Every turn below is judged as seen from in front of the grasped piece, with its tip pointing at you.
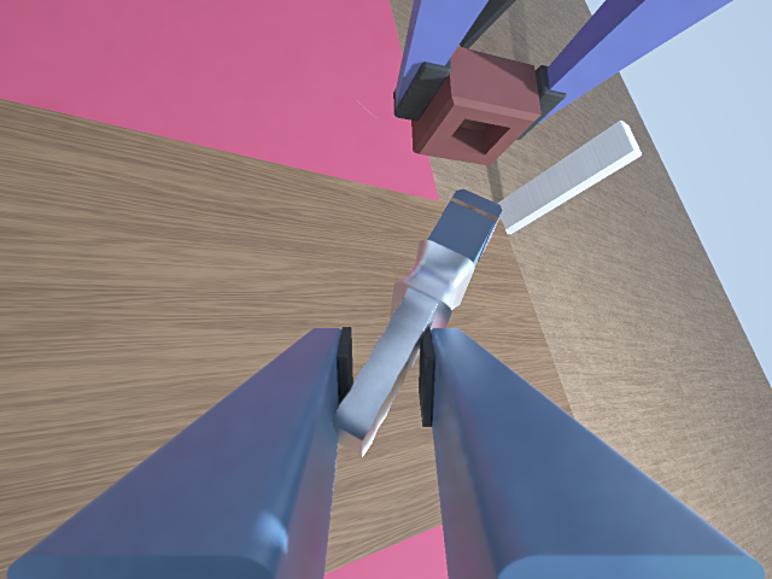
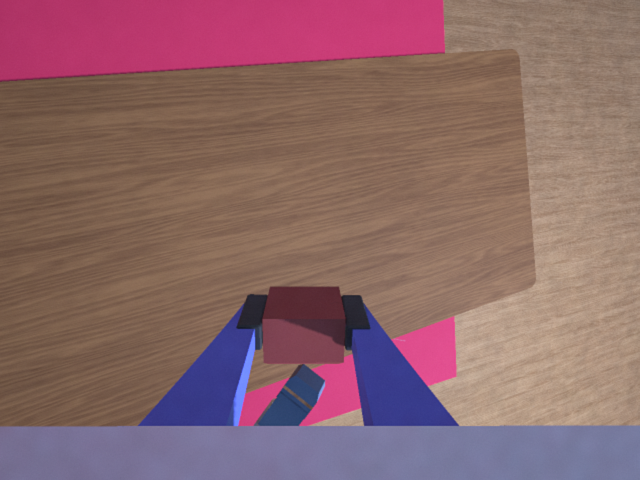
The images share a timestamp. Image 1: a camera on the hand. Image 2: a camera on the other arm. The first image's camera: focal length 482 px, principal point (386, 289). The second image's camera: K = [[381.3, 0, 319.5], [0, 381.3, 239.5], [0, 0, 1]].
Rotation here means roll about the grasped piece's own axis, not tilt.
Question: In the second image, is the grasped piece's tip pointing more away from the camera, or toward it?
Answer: Toward
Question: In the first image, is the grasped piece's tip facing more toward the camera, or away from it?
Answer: Away
